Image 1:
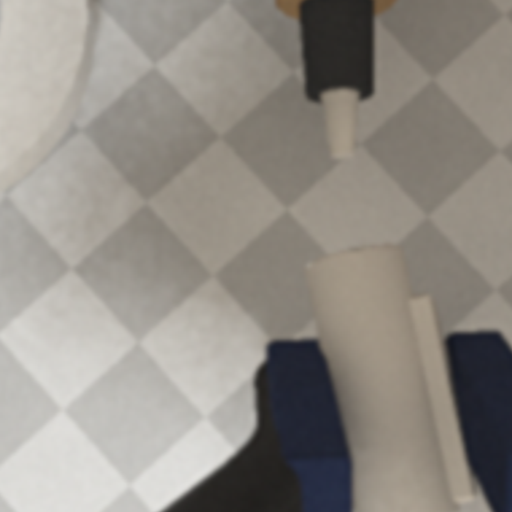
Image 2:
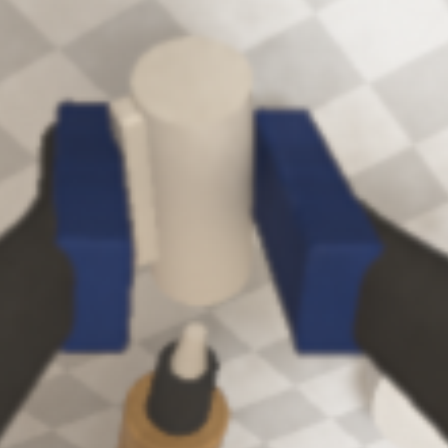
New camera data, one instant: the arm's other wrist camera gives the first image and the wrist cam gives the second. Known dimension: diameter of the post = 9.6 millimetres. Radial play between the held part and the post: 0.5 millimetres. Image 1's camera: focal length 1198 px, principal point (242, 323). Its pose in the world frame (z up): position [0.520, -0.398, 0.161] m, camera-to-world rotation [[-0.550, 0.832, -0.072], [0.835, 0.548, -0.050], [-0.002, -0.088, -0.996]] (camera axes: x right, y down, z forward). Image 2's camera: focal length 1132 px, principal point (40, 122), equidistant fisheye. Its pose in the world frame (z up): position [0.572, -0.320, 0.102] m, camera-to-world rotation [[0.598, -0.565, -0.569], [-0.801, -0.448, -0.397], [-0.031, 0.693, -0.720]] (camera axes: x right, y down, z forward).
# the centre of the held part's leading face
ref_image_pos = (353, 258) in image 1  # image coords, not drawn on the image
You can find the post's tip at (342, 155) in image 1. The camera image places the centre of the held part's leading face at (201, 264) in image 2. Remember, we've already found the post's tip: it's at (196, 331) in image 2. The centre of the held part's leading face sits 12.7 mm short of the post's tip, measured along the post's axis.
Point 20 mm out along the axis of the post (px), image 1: (347, 316)
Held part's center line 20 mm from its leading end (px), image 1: (386, 416)
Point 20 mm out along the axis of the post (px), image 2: (218, 233)
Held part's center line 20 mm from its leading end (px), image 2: (196, 160)
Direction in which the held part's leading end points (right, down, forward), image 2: [0.13, 0.67, 0.73]
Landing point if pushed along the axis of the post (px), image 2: (187, 324)
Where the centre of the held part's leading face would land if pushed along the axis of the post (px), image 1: (349, 157)
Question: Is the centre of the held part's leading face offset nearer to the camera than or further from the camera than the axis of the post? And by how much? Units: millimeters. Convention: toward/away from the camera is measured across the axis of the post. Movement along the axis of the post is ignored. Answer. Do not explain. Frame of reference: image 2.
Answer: 0.8 mm further
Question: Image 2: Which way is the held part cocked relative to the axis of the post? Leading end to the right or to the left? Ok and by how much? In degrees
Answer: 8° right
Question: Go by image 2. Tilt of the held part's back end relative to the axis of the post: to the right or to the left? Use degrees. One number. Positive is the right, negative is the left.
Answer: -8
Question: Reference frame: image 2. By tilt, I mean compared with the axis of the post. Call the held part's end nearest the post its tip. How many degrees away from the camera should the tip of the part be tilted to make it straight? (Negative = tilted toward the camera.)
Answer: -6°
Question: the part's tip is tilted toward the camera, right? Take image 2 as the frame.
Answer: no
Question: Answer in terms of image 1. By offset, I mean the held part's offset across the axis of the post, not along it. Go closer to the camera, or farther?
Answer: Closer.
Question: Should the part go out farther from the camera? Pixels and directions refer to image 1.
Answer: No
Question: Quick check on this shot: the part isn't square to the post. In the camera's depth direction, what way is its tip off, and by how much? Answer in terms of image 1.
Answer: Away from the camera, 3°
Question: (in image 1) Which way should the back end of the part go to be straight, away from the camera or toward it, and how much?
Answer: Away from the camera, 3 degrees.
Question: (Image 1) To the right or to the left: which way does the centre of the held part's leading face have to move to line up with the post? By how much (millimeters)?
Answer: 0.9 mm left
